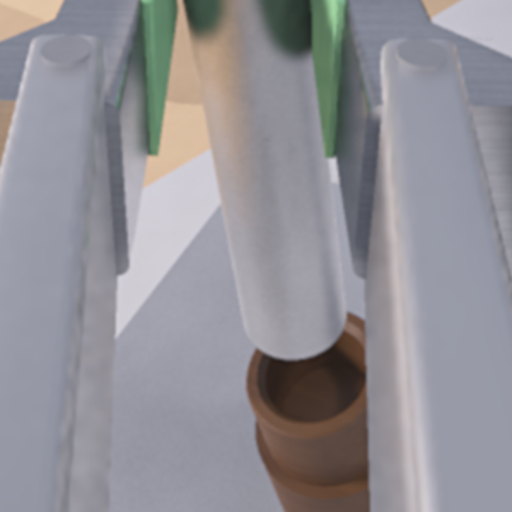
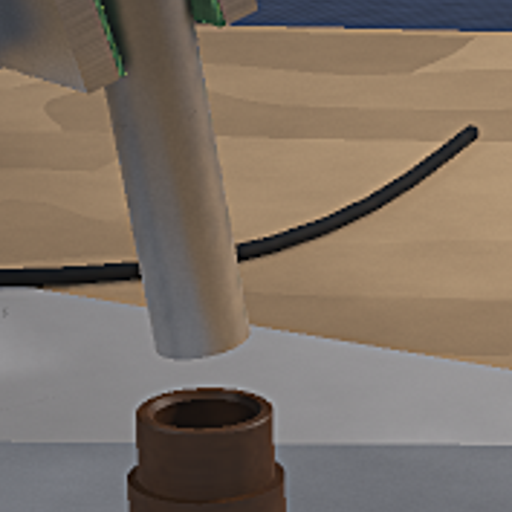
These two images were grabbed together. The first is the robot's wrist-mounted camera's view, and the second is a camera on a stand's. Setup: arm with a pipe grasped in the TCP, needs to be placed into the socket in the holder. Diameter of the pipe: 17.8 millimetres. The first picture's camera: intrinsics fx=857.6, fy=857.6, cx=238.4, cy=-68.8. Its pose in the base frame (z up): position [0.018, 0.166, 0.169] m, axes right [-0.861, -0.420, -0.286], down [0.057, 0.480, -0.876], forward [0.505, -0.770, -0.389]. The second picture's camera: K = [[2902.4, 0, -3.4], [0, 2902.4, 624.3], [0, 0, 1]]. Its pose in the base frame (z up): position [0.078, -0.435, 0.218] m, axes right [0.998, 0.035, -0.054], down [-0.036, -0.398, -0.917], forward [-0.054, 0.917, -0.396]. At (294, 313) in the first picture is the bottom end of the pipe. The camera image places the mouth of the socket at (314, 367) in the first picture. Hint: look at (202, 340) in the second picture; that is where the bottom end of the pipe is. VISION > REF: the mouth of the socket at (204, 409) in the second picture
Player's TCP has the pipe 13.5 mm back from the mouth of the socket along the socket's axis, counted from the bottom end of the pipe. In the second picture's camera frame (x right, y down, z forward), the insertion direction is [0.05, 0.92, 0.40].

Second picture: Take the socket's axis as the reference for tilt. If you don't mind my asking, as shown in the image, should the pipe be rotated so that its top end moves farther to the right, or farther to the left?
Its top end should move 8.5° farther to the right.
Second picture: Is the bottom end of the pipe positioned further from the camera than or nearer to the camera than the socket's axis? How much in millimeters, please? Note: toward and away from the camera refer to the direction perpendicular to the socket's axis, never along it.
0.0 mm
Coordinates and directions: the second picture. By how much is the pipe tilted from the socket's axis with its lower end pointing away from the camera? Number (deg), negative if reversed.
+2.9
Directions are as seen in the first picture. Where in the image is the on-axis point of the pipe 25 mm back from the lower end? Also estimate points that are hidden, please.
(277, 202)
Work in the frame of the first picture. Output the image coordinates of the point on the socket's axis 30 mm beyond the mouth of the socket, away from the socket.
(268, 243)
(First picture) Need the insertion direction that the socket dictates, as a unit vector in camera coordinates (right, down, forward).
[0.29, 0.88, 0.39]
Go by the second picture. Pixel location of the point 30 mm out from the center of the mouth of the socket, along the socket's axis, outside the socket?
(200, 254)
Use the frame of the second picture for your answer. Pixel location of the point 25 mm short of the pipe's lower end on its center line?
(178, 213)
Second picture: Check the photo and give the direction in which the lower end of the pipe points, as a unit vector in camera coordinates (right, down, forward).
[0.20, 0.88, 0.43]
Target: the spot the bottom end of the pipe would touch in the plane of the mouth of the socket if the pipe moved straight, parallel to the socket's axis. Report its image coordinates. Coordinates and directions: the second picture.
(204, 409)
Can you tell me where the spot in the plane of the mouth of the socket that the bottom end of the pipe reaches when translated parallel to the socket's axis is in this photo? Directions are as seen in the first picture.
(314, 366)
